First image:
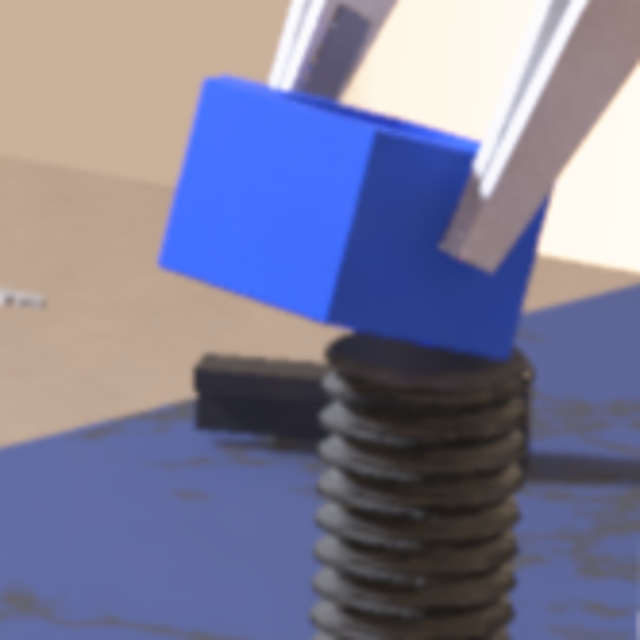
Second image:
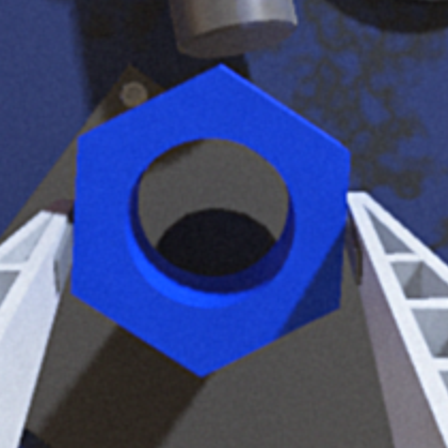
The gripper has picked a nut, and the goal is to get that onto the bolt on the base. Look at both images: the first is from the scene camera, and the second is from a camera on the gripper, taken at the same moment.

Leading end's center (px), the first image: (339, 303)
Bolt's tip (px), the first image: (427, 349)
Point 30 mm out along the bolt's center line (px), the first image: (443, 81)
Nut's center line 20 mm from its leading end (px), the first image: (385, 125)
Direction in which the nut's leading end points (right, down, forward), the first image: [-0.25, 0.96, 0.12]
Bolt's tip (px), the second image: (216, 277)
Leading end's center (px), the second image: (213, 202)
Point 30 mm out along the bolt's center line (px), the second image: (216, 275)
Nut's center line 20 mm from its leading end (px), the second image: (210, 222)
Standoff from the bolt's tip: 6.0 mm
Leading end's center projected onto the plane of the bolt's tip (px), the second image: (213, 205)
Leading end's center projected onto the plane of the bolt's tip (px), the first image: (336, 357)

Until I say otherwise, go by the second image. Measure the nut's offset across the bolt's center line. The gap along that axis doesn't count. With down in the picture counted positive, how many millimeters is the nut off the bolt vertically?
-11.9 mm

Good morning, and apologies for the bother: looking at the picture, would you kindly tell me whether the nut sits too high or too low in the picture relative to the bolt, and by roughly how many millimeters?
Too high, by 11.9 mm

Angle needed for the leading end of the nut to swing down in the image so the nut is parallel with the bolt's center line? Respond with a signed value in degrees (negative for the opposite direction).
13

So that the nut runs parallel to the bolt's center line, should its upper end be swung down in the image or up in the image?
Up

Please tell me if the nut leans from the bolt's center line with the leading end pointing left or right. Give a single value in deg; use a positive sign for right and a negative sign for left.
1

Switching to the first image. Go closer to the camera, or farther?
Farther.

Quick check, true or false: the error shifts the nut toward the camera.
True
